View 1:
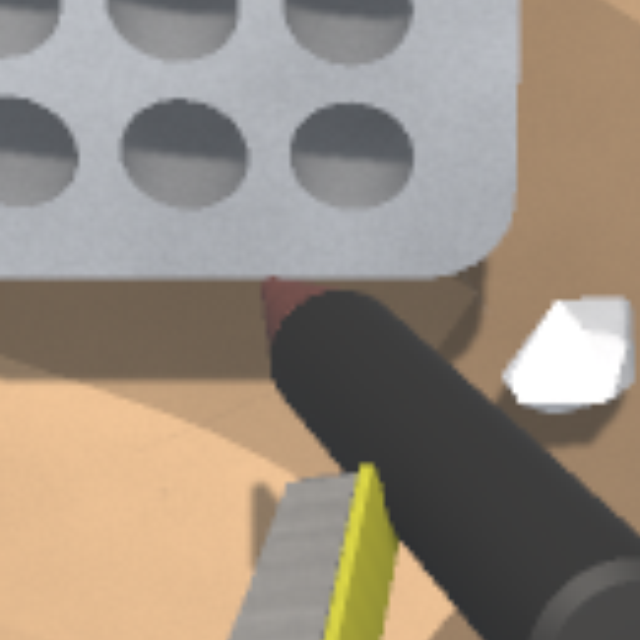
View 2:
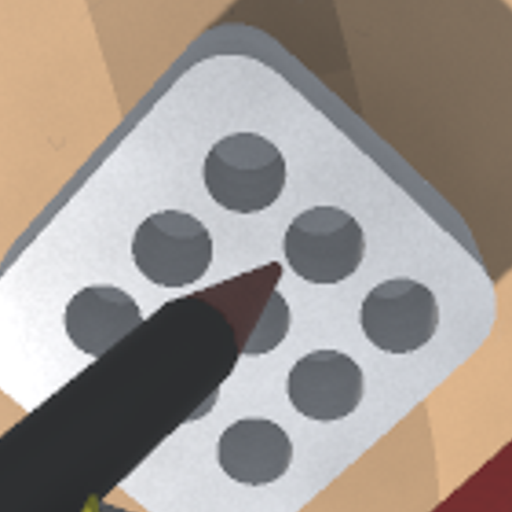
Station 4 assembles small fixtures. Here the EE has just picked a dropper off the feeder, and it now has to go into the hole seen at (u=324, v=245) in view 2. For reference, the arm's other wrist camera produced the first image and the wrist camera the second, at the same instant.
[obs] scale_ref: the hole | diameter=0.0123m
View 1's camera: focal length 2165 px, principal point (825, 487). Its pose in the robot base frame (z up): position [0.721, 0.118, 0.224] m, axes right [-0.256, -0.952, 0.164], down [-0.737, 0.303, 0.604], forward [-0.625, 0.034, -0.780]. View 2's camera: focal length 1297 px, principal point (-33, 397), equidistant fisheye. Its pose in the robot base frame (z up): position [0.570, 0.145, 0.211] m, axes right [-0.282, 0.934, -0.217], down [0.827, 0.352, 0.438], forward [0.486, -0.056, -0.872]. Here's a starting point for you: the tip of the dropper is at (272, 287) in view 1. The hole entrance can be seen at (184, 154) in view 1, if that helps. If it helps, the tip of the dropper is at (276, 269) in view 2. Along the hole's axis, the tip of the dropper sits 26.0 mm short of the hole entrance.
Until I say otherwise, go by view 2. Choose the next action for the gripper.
Swing the dropper's rear end 23° right, pivoting on its tip. Move the dropper 6.9 mm right and 6.3 mm farther from the camera. Then slide it straight in.
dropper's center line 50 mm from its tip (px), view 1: (430, 452)
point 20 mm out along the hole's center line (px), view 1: (170, 259)
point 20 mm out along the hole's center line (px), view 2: (329, 295)
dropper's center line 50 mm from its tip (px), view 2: (75, 447)
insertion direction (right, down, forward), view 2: [0.22, -0.44, 0.87]
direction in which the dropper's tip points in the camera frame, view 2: [0.58, -0.43, 0.69]
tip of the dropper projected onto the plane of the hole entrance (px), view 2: (275, 207)
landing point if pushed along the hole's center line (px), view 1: (281, 149)
